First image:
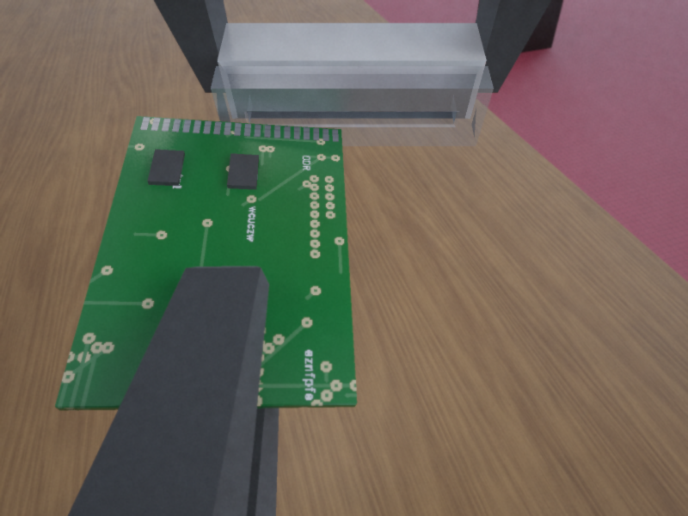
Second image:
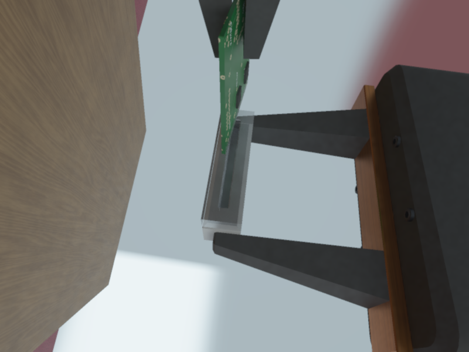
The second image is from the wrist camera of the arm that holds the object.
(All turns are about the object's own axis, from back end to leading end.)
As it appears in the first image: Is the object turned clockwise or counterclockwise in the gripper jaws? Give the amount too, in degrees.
13° clockwise

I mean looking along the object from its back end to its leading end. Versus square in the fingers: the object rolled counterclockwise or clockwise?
Clockwise

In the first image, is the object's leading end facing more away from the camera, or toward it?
Away

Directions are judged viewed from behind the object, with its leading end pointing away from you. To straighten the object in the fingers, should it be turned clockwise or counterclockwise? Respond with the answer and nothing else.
Counterclockwise

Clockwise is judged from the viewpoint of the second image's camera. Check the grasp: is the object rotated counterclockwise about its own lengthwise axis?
No
